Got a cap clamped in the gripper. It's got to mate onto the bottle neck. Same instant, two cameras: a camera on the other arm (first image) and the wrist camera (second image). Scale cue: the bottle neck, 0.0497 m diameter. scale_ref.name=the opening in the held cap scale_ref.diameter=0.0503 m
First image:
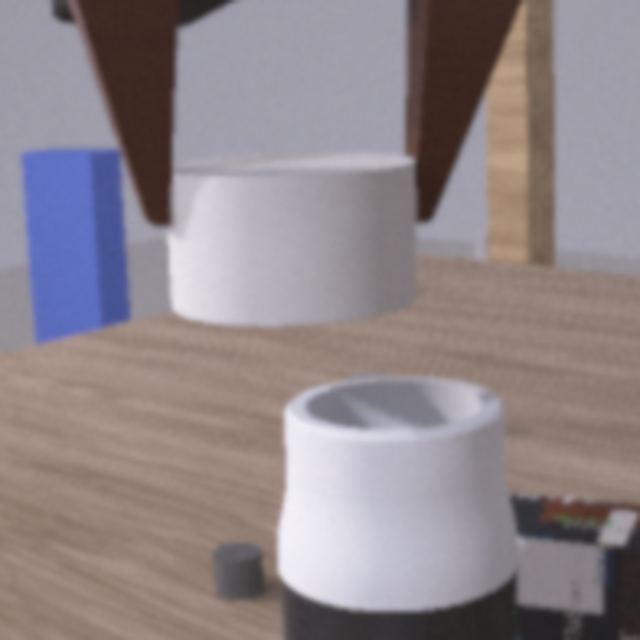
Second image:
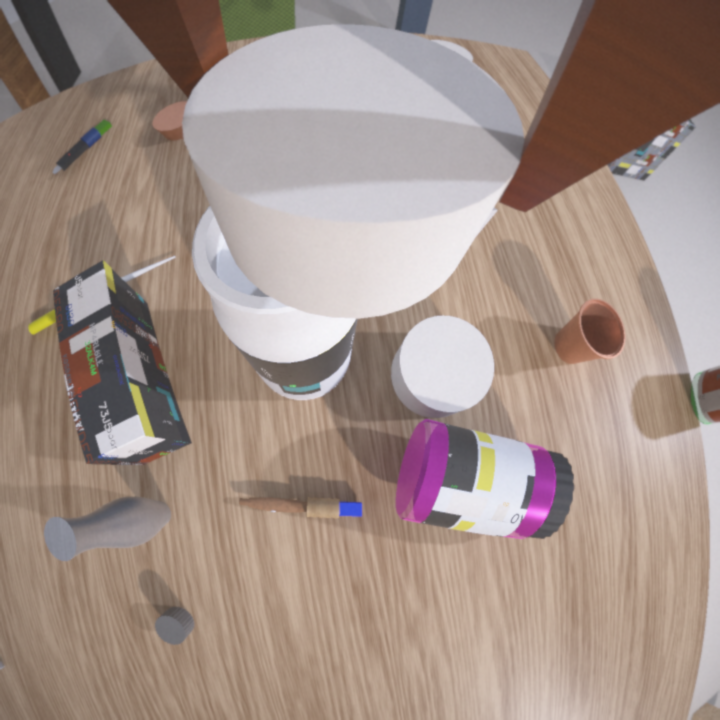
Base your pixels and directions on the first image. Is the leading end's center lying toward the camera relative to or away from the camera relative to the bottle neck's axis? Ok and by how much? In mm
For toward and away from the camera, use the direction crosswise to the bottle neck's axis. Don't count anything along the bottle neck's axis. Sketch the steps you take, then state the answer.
The first image: leading end at x=294, y=300, bottle neck at x=394, y=403
The second image: leading end at x=347, y=204, bottle neck at x=274, y=232
Let g be the gap along the axis, d the offset away from the first image's camera, and s the offset to the right in the first image
s ≈ -21.2 mm
In the first image it looks 22.7 mm out along the axis: 0.96 g + 0.27 d + 0.01 s = 22.7
In the second image it looks 16.3 mm across the axis (right is positive): -0.84 d - 0.54 s = 16.3
Solving: g = 25.5 mm, d = -5.8 mm
Answer: toward, 5.8 mm
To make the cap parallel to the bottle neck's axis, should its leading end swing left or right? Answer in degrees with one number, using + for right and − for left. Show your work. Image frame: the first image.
Leading end at x=294, y=300
20 mm back along its center line: x=291, y=208
If it were straight, that would be at x=291, y=208
The difference has a component of 0.3 px right
At about 4.7 px/mm, that's 0.3 / 4.7 = 0.1 mm
Its tail end leans asin(0.1 / 20) = 0° that way
Answer: 0
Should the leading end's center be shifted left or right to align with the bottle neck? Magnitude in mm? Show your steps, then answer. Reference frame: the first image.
Leading end at x=294, y=300, bottle neck at x=394, y=403
Gap along the axis ≈ 25.5 mm
Pushed straight on, it lands at x=299, y=413
Its miss has a component of 95.1 px left
Scale that way ≈ 4.48 px/mm
Offset = 95.1 / 4.48 = 21.2 mm
Answer: right, 21.2 mm
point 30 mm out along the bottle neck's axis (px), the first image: x=391, y=272
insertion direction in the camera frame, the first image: [0.02, 0.96, 0.26]
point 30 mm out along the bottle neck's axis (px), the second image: x=258, y=158
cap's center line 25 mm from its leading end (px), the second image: x=355, y=112
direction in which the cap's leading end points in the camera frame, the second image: [-0.08, 0.26, 0.96]
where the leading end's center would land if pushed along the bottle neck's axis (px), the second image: x=342, y=262
